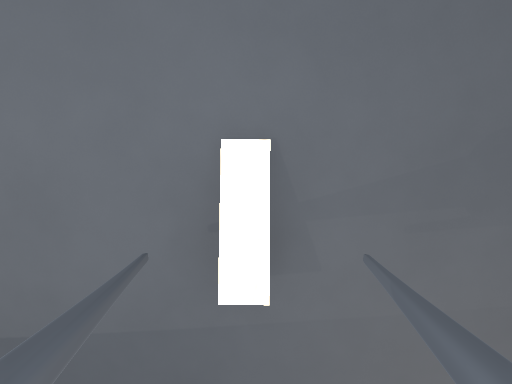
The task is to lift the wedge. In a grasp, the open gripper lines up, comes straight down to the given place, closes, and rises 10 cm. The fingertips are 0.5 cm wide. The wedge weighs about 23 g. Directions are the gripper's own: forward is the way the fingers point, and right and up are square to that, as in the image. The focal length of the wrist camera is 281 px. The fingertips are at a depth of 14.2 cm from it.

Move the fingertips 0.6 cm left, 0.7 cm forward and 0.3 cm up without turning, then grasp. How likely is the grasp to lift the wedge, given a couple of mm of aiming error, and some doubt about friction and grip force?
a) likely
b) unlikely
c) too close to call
c

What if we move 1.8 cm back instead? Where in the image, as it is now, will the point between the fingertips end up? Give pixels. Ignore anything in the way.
[255, 276]

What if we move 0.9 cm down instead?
[255, 273]
